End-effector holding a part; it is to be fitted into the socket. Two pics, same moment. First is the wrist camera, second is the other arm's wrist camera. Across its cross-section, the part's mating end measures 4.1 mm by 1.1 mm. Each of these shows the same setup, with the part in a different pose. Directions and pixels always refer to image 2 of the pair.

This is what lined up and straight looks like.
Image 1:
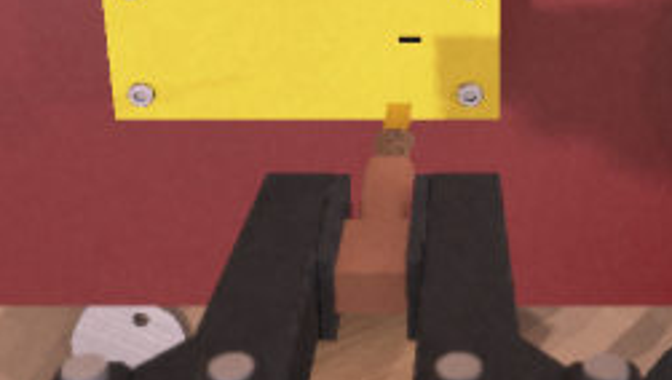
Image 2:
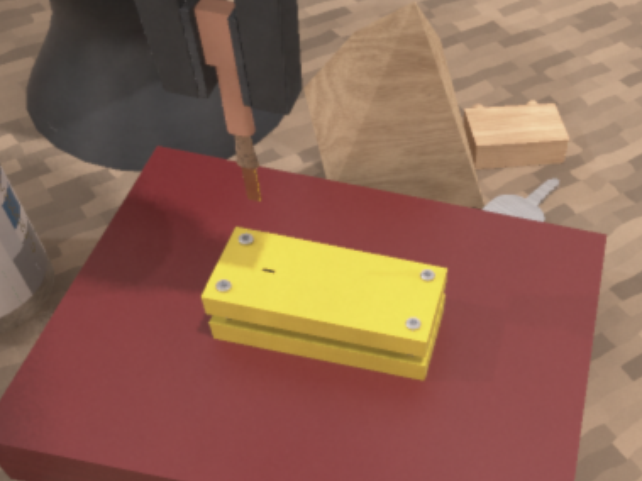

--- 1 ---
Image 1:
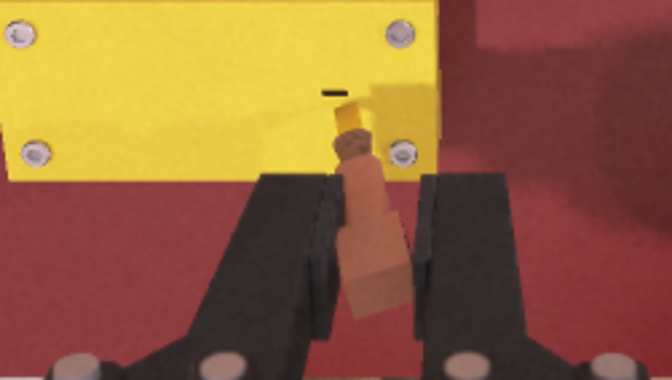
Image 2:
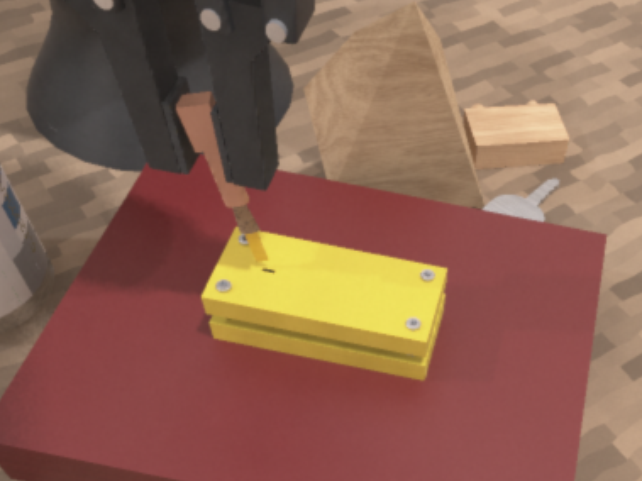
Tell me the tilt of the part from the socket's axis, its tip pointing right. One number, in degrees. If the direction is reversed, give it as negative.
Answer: 10
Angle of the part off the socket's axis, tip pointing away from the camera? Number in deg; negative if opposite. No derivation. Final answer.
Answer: -4
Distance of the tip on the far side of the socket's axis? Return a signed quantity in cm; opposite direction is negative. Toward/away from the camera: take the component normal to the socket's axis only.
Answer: 0.21
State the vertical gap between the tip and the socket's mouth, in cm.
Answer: 0.29 cm

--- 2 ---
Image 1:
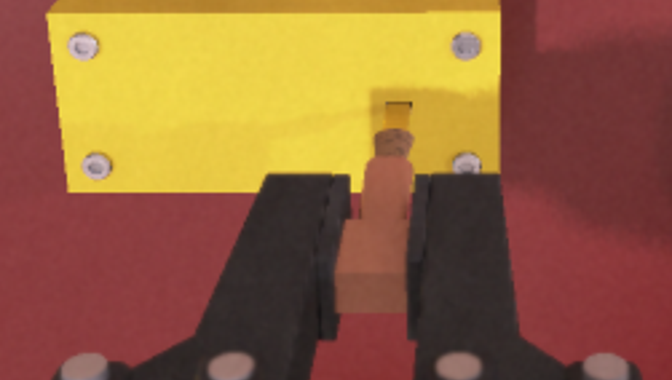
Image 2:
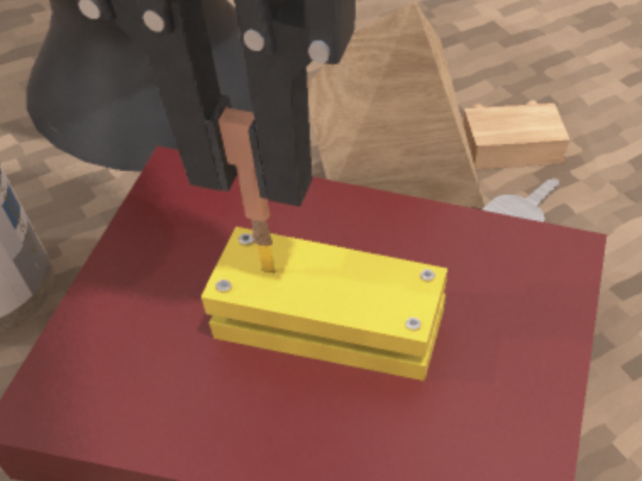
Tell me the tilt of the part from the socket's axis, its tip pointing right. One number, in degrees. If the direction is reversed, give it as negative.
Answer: 0
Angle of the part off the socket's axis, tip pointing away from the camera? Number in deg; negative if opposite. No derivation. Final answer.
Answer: 0
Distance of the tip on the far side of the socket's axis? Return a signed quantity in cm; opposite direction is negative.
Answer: 0.00
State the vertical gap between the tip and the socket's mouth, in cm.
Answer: 0.02 cm

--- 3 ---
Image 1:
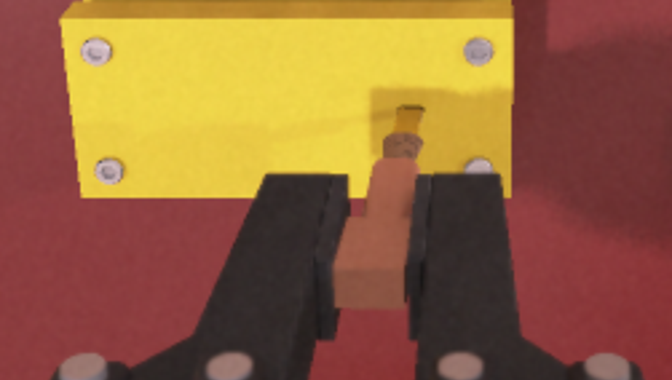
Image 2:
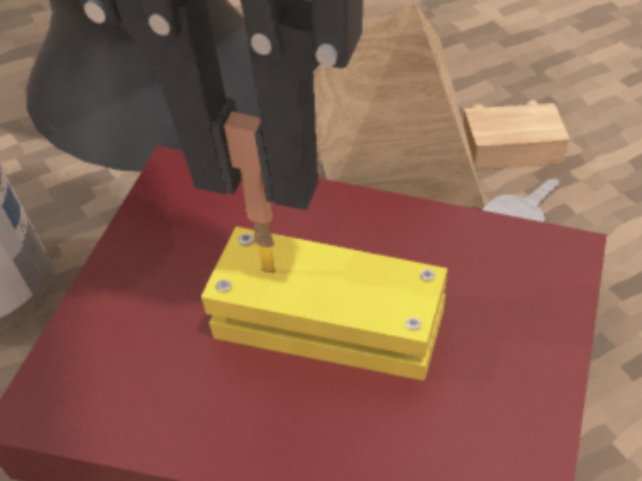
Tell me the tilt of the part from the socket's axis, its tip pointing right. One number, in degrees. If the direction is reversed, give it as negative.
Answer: -1
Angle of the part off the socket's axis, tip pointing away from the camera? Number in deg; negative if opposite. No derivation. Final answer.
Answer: 2
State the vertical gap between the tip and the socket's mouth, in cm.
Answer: 0.02 cm
